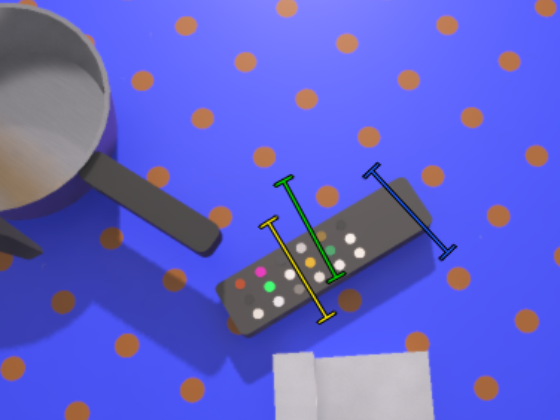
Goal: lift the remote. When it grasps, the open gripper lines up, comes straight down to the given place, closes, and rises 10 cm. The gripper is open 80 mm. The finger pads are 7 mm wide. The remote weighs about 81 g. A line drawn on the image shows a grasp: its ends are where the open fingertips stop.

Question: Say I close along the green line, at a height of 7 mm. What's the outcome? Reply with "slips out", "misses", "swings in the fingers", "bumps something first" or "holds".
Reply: bumps something first
